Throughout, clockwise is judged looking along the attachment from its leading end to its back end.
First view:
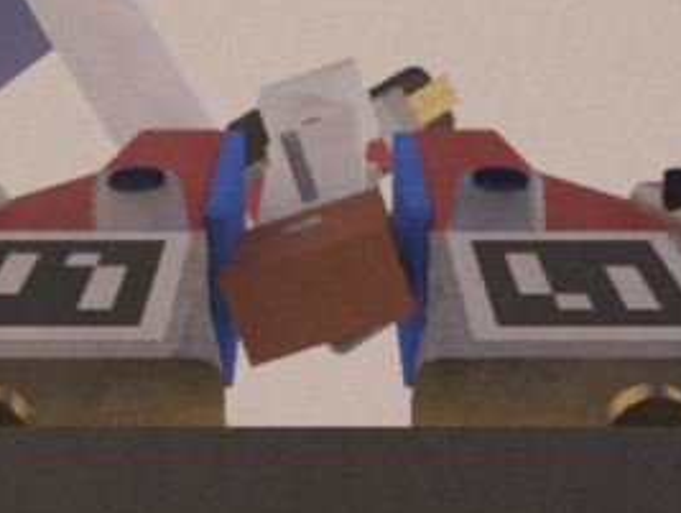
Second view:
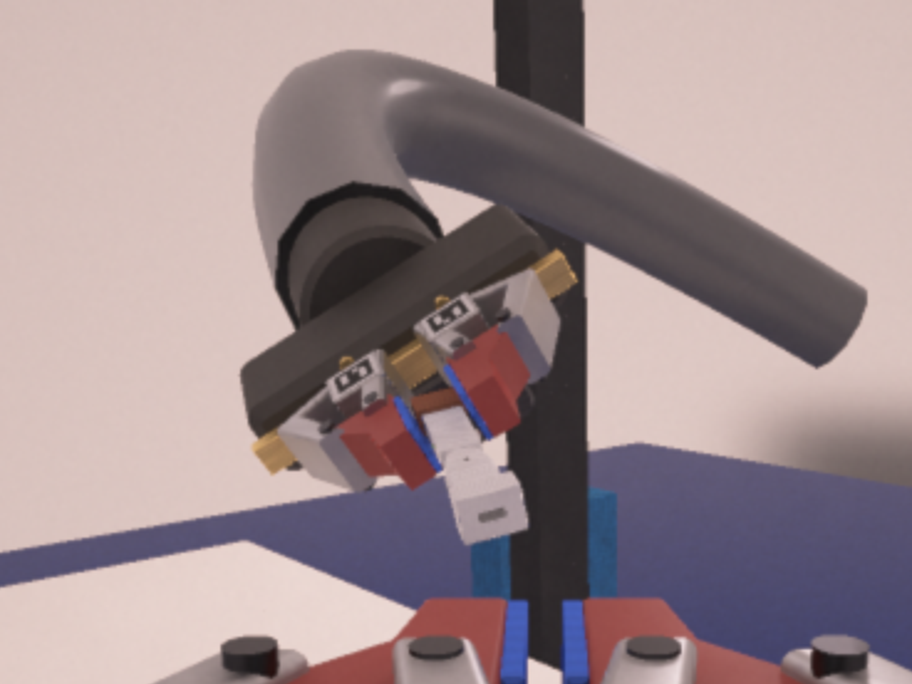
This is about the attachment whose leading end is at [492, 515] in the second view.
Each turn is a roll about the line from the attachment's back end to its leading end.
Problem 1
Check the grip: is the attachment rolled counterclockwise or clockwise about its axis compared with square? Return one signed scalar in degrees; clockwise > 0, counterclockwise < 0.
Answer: 19

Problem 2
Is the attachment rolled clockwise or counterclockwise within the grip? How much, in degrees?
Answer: 19° clockwise
